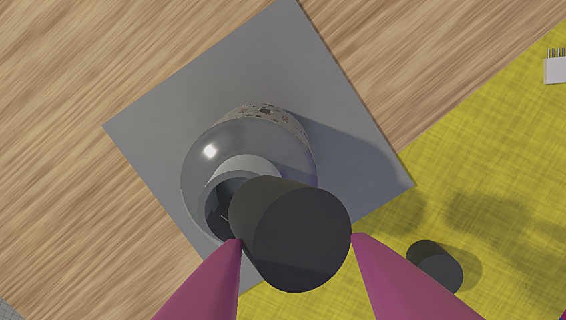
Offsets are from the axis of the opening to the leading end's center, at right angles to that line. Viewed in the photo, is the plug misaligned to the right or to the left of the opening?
Right
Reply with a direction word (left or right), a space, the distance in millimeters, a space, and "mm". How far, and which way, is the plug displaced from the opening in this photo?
right 9.8 mm
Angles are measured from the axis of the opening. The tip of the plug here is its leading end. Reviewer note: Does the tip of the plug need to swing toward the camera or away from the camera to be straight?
The tip needs to swing 8° toward the camera.
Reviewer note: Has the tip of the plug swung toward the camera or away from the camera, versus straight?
The tip has swung 8° away from the camera.
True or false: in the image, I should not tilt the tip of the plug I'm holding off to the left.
True
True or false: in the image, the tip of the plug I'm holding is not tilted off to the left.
False
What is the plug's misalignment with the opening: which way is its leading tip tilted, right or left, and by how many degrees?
Left, 22 degrees
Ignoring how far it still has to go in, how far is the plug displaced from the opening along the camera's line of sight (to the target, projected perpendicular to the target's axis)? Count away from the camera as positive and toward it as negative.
-14.9 mm
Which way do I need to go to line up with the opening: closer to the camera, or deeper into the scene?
Deeper into the scene.
